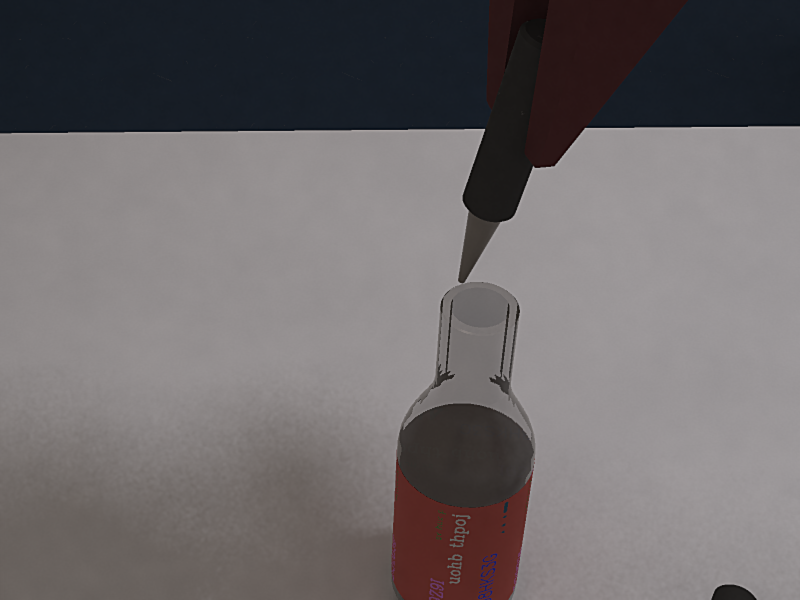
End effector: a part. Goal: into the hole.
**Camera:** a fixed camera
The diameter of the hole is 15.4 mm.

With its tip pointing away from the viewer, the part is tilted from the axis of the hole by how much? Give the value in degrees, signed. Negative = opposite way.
-1.3

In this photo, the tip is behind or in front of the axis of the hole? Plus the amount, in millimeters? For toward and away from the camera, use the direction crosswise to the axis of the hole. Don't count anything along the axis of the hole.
9.3 mm behind

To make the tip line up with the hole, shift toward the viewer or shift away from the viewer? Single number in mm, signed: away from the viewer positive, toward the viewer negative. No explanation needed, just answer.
-9.3
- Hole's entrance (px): [480, 307]
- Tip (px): [461, 280]
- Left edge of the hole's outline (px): [450, 304]
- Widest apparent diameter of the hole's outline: 59 px
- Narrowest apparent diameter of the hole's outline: 39 px
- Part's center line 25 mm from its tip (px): [487, 208]
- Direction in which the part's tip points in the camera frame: [-0.23, 0.72, 0.65]
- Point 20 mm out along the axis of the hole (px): [486, 248]

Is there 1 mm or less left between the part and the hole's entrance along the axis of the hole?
Yes
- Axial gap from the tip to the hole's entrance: 0.3 mm
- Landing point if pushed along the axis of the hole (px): [461, 281]
